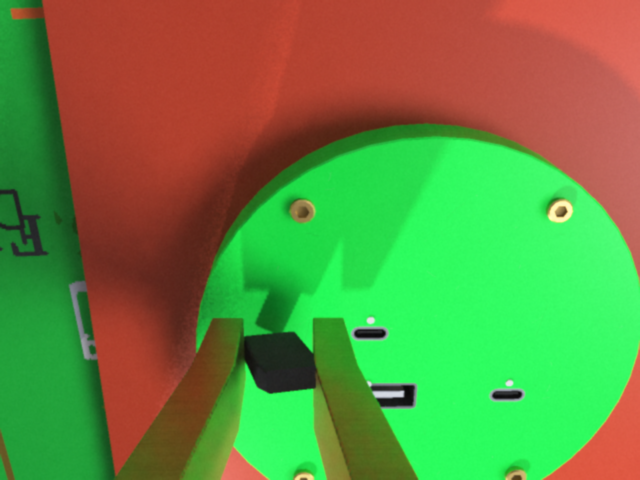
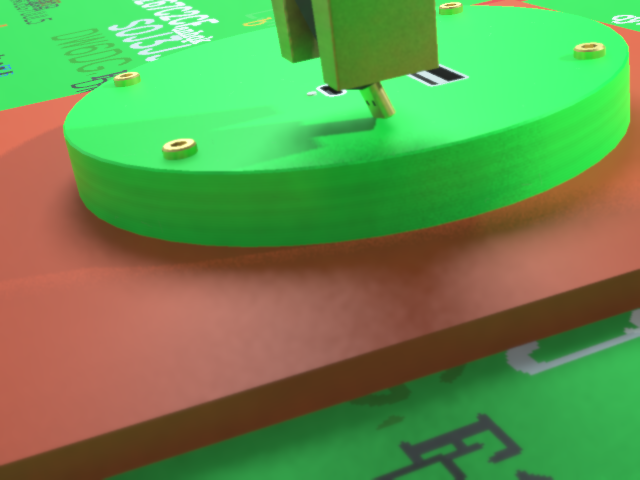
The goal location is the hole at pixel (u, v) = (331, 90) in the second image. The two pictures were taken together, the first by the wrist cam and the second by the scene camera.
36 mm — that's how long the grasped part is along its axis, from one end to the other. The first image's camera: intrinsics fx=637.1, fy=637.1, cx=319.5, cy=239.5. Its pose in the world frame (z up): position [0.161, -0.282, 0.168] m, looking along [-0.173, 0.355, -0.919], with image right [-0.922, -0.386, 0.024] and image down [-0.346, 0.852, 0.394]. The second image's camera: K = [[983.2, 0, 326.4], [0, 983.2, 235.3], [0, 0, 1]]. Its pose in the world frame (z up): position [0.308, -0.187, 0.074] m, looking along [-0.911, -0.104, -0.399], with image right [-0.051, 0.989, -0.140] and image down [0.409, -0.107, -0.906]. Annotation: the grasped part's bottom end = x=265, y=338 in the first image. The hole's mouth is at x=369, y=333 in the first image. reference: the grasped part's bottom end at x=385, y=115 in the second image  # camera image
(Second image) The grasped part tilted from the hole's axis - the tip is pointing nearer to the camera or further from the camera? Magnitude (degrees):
nearer, 7 degrees
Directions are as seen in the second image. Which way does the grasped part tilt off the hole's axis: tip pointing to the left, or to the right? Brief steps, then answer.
Tip at x=385, y=115
10 mm back along its center line: x=359, y=66
If it were straight, that would be at x=378, y=61
The difference has a component of 19.4 px to the left
At about 5.64 px/mm, that's 19.4 / 5.64 = 3.4 mm
Its rear end leans asin(3.4 / 10) = 20° that way, so its tip points to the right
Final answer: right
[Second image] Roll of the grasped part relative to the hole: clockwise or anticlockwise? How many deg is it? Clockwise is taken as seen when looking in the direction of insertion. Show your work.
Across its tip, its midline runs from x=379, y=119 to x=390, y=112
Matched to the hole, that would run from x=379, y=119 to x=390, y=112
So it's rolled about 0°
Final answer: 0 degrees
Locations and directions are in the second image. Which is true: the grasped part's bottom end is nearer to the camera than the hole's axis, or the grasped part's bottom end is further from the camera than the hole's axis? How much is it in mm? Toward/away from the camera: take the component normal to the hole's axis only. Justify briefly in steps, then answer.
The second image: tip at x=385, y=115, hole at x=331, y=90
The first image: tip at x=265, y=338, hole at x=369, y=333
Let g be the gap along the axis, d the offset away from the second image's camera, and s the offset to the right in the second image
s ≈ 9.6 mm
In the second image it looks -5.9 mm out along the axis: 0.96 g + 0.26 d - 0.01 s = -5.9
In the first image it looks -27.8 mm across the axis (right is positive): 0.87 d - 0.5 s = -27.8
Solving: g = 1.1 mm, d = -26.4 mm
Final answer: nearer, 26.4 mm
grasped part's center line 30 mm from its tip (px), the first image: x=286, y=372
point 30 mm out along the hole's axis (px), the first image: x=382, y=403
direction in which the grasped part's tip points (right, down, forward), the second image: [0.47, 0.84, 0.25]
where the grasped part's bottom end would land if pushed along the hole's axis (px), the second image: x=385, y=121
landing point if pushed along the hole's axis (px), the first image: x=265, y=336
